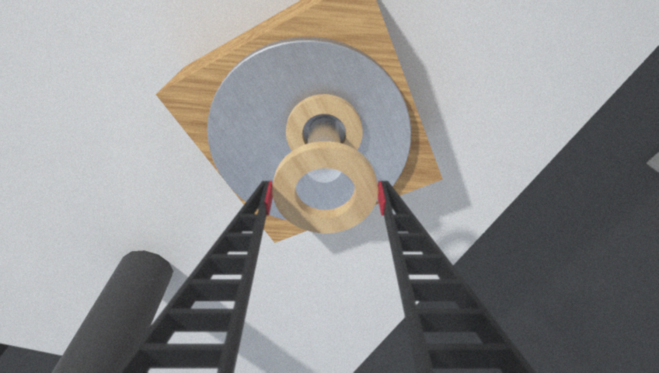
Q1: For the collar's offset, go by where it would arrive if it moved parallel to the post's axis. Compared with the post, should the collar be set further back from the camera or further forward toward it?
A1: Further back

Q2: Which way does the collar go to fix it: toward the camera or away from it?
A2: Away from the camera, 6 mm.
